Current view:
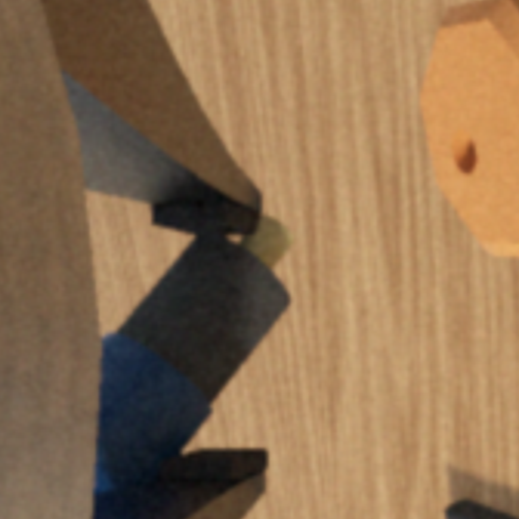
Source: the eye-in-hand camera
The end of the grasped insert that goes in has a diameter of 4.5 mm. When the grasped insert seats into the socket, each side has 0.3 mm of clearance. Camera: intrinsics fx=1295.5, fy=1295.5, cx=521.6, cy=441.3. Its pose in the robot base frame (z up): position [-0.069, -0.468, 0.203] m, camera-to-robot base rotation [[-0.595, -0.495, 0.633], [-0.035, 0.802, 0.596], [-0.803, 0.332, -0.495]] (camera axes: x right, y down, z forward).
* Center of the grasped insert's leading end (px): [277, 228]
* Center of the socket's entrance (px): [463, 152]
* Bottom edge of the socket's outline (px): [469, 174]
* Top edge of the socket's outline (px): [458, 129]
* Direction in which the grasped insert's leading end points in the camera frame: [0.53, -0.78, 0.32]

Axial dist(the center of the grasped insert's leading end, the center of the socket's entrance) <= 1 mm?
No
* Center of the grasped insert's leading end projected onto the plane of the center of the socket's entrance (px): [459, 182]
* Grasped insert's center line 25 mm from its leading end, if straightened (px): [42, 288]

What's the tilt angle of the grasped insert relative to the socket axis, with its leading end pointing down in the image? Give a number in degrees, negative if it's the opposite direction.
-33

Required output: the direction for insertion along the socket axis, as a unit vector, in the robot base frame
[0.00, 0.02, -1.00]

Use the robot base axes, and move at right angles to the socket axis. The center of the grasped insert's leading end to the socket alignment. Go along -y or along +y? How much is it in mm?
-y, 3.9 mm

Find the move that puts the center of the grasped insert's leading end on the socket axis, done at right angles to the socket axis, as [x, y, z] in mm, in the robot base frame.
[-0.6, -3.9, -0.1]

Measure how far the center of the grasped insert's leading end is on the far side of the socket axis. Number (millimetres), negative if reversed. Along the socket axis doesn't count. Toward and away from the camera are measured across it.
2.4

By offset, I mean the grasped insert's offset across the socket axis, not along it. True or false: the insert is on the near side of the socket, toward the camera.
False
